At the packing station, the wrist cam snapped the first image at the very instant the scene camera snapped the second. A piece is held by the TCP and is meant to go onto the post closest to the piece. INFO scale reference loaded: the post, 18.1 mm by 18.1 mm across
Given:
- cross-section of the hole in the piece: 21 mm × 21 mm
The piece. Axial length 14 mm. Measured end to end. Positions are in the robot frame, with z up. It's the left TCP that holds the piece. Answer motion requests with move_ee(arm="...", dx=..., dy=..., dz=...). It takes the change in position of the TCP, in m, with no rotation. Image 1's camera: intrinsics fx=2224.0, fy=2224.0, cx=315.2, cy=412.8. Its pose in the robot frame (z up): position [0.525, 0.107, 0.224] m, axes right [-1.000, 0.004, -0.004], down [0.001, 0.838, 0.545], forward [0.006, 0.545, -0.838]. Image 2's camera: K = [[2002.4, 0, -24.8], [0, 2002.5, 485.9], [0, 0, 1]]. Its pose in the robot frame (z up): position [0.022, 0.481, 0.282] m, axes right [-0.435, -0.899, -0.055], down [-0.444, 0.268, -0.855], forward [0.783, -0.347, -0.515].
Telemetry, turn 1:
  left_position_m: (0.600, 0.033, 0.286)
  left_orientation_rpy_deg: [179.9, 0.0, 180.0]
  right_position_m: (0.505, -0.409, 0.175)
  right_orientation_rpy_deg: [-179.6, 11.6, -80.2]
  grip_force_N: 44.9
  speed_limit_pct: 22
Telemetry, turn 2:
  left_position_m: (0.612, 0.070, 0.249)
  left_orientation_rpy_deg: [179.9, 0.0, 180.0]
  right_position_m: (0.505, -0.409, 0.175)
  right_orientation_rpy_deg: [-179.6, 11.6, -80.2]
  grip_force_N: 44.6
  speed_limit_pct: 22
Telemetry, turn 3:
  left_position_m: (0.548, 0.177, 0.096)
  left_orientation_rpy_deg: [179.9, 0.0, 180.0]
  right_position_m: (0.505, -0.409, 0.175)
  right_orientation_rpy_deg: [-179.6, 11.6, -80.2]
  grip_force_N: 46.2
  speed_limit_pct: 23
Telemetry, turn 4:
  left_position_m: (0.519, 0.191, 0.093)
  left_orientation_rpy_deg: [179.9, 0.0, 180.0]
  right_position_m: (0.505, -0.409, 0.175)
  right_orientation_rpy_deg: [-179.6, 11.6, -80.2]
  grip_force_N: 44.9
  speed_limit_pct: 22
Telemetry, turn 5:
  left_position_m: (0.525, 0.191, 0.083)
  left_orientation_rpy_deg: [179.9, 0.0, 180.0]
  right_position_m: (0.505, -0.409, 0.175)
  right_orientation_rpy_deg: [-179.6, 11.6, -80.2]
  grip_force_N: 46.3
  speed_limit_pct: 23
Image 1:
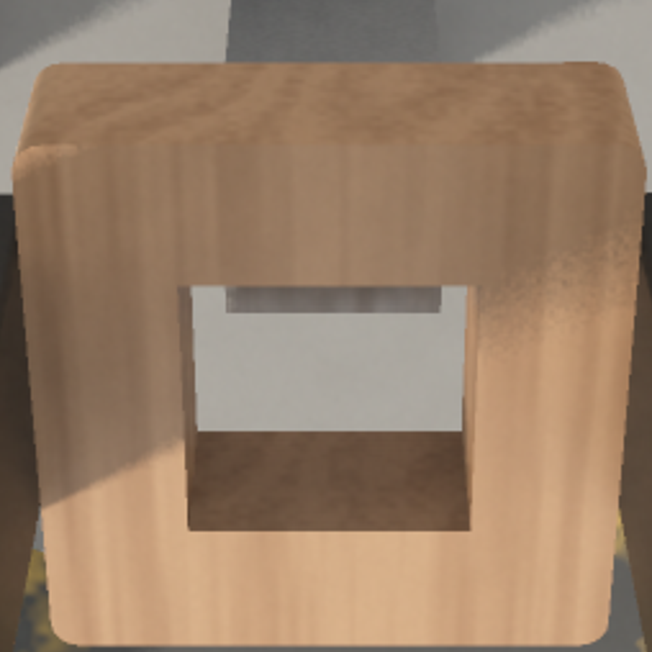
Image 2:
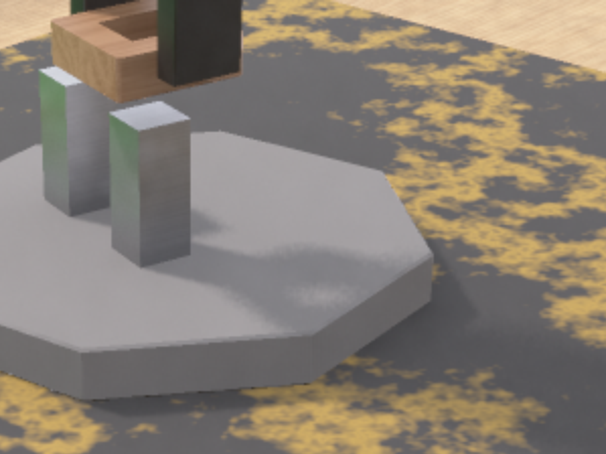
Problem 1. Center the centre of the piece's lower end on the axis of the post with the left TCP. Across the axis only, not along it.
move_ee(arm="left", dx=0.000, dy=-0.001, dz=0.000)
